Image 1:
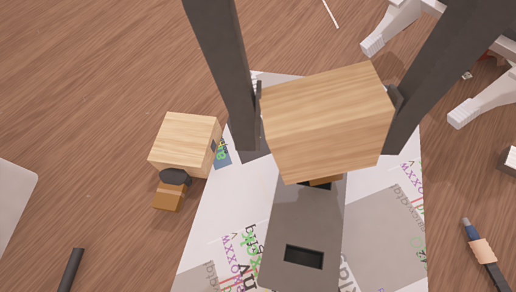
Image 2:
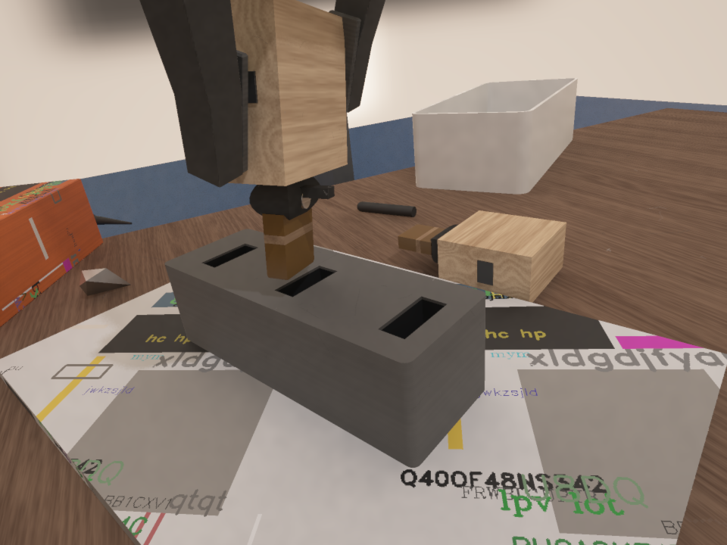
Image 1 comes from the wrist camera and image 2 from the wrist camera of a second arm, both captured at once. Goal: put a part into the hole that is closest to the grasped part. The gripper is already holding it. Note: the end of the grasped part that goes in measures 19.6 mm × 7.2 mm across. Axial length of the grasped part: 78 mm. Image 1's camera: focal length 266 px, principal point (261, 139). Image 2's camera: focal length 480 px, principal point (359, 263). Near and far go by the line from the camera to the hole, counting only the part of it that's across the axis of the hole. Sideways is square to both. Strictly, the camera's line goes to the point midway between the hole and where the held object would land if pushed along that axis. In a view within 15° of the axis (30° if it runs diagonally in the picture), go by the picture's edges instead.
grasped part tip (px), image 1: (324, 177)
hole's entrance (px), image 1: (314, 180)
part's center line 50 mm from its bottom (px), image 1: (322, 136)
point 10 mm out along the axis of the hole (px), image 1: (315, 174)
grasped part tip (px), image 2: (292, 269)
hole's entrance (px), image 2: (306, 280)
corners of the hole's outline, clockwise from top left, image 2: (276, 289), (319, 266), (335, 271), (292, 295)
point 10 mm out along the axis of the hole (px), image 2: (302, 254)
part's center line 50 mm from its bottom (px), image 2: (281, 113)
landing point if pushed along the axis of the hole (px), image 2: (295, 287)
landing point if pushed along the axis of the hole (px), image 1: (323, 181)
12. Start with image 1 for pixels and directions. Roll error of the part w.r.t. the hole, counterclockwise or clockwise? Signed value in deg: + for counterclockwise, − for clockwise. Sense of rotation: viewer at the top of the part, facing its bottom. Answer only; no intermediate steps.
21
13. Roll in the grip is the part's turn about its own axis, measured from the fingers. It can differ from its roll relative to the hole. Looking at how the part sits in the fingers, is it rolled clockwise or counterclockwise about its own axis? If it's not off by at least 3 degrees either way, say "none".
counterclockwise
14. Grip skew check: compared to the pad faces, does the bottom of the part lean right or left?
right
